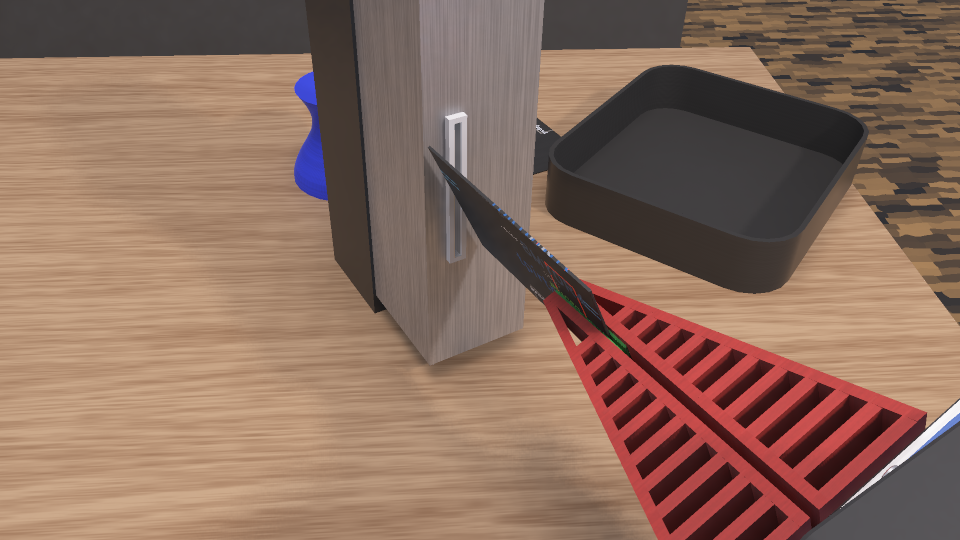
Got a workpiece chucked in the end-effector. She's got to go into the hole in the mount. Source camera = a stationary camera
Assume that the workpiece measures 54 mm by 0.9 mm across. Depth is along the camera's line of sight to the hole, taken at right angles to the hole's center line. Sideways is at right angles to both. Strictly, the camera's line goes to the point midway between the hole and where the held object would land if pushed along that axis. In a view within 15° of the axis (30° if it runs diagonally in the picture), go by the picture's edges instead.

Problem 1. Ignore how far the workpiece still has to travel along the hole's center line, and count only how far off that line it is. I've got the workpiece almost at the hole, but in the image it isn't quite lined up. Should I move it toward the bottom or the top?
top
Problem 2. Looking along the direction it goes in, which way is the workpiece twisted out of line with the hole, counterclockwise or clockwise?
It's twisted 24° counterclockwise out of line.
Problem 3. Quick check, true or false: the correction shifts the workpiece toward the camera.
True
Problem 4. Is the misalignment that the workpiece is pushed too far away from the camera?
Yes
